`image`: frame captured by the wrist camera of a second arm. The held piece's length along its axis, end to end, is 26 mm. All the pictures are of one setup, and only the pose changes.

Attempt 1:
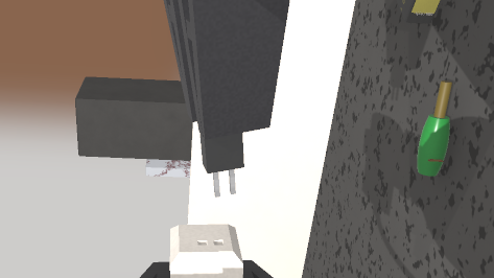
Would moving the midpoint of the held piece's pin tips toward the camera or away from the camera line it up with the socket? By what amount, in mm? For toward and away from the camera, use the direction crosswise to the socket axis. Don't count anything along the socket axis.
4 mm toward
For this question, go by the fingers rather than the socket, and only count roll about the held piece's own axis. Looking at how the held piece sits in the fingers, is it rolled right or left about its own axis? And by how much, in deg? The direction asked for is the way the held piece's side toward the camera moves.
3 degrees left
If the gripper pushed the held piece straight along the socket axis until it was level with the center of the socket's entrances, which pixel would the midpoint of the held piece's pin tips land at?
[224, 233]

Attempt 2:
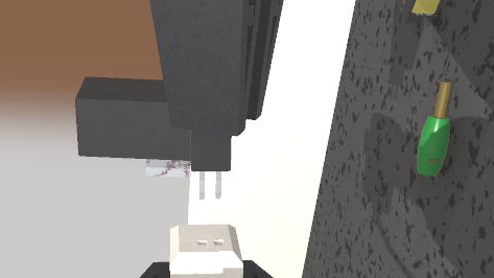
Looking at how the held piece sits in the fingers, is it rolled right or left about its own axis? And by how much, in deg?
24 degrees right
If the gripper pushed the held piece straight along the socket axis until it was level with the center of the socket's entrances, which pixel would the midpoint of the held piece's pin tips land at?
[209, 242]

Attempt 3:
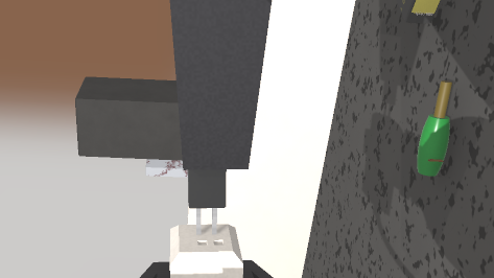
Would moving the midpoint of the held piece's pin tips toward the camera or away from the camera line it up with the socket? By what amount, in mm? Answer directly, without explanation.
4 mm toward
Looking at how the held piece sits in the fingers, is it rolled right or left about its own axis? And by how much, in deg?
2 degrees right
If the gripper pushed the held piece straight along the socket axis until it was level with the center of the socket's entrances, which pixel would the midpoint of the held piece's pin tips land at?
[206, 234]

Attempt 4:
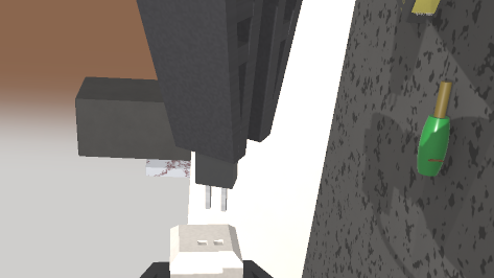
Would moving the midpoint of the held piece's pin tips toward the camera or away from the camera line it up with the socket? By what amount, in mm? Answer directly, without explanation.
3 mm toward
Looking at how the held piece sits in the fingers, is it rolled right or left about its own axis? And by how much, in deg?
17 degrees right
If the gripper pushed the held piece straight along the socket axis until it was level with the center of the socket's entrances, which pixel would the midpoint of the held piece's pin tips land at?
[215, 235]

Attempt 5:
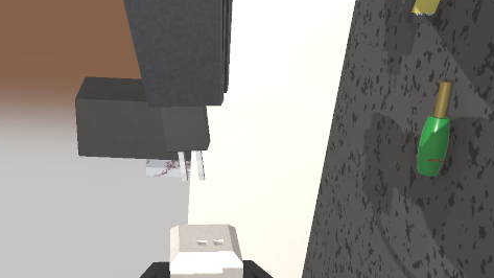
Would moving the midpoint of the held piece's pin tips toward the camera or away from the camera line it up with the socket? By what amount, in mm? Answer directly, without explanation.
3 mm away
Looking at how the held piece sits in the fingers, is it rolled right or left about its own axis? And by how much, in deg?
0 degrees
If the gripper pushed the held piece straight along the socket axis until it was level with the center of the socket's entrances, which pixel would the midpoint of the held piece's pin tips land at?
[194, 249]

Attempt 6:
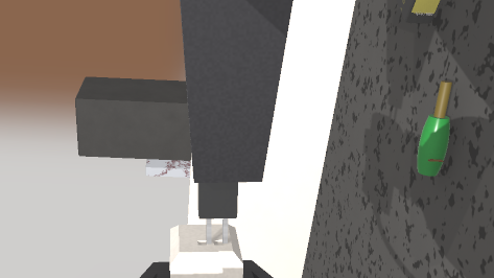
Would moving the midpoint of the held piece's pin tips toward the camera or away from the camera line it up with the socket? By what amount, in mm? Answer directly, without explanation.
0 mm
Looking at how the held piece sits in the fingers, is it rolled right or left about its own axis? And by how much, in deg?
0 degrees
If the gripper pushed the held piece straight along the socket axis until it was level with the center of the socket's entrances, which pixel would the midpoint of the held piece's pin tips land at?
[216, 243]

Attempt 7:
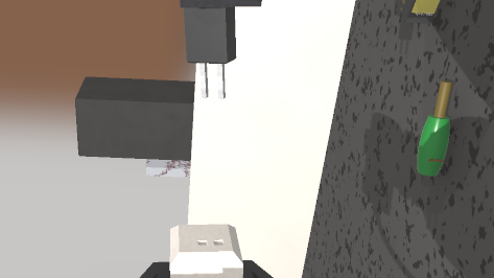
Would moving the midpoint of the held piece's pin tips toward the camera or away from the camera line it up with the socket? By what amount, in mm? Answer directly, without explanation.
4 mm away
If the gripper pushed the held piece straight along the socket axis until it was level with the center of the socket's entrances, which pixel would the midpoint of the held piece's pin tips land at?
[212, 252]

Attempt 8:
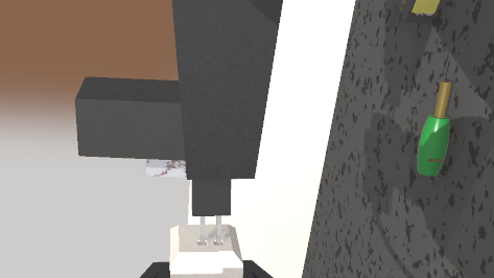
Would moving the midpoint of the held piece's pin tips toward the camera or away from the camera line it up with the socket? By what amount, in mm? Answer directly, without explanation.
0 mm
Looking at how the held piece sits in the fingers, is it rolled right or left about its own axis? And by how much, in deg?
0 degrees
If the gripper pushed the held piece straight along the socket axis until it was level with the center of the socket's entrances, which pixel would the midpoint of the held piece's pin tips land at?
[210, 242]
